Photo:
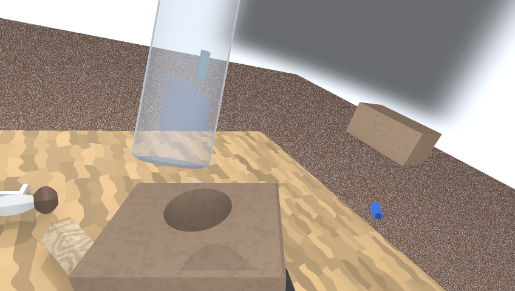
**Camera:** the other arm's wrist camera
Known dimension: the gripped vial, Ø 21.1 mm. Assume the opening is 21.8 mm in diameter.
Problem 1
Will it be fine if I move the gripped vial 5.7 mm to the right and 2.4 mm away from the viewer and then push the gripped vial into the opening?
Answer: Not yet. Tilt the gripped vial's back end 18.0° to the left and 21.0° toward the viewer, pivoting on its tip. Then make that move, and slide it straight in.

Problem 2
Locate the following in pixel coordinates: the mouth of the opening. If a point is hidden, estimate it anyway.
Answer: [198, 207]

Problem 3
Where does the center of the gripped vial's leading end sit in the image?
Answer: [171, 162]

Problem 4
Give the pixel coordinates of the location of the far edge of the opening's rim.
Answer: [194, 189]

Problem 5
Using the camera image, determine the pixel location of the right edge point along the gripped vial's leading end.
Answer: [205, 167]

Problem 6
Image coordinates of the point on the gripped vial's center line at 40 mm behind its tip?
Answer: [197, 21]

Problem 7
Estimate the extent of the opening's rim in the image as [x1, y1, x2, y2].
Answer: [163, 188, 232, 231]

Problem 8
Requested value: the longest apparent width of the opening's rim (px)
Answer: 69 px

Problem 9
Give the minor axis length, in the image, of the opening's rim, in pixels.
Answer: 41 px

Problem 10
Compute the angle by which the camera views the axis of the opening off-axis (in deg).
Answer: 52.4°

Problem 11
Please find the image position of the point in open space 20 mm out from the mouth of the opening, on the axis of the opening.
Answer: [191, 153]

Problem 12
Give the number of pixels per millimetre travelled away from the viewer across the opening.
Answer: 1.9

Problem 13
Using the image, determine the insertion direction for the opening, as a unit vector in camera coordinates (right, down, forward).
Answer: [0.00, 0.90, 0.44]

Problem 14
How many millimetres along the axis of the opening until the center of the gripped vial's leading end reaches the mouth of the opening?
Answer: 19.4 mm

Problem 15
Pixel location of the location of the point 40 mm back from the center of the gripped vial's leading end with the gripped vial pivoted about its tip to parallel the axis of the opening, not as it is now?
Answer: [143, 0]

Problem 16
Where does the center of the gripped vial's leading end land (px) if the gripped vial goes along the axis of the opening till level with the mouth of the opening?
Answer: [180, 216]

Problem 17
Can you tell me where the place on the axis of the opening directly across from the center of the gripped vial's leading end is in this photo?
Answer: [191, 155]
